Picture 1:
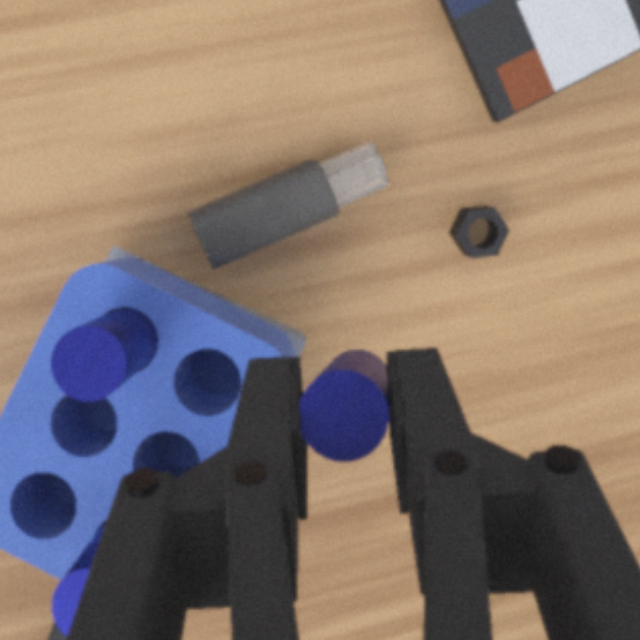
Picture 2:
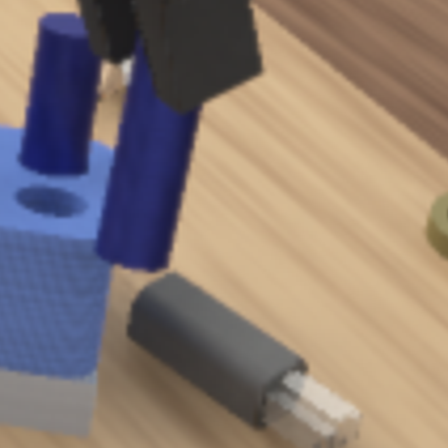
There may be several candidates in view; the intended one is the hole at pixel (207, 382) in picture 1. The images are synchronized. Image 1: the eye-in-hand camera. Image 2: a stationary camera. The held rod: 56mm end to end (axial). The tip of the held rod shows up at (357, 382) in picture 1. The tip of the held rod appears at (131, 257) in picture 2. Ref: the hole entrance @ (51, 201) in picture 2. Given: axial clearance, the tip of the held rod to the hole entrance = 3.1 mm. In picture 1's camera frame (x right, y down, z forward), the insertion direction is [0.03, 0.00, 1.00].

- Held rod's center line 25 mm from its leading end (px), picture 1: (352, 394)
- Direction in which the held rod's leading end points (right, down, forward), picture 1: [0.10, 0.09, 0.99]
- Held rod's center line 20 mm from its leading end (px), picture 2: (152, 156)
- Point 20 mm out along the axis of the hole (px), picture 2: (65, 108)
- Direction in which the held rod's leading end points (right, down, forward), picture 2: [-0.15, 0.96, 0.23]
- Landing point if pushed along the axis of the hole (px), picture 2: (129, 273)
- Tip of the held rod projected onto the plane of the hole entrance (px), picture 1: (357, 379)

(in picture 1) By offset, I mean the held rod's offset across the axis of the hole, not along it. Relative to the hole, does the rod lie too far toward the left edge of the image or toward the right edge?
It lies too far toward the right edge.

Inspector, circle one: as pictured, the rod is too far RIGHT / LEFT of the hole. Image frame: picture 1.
Right

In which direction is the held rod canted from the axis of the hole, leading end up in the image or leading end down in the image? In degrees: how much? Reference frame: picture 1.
5 deg down

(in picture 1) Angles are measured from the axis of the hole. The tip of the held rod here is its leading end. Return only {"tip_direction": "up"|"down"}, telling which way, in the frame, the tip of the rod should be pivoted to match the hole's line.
{"tip_direction": "up"}

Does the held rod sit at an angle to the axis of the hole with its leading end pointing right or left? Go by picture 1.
Right

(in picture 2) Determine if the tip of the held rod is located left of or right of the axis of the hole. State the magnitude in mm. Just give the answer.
16.8 mm right

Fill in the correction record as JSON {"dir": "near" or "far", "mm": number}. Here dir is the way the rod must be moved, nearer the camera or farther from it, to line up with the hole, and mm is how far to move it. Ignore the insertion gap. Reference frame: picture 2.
{"dir": "far", "mm": 28.3}

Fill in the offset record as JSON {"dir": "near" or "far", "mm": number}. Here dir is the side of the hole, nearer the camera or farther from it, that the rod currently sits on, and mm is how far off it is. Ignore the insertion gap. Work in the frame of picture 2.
{"dir": "near", "mm": 28.3}
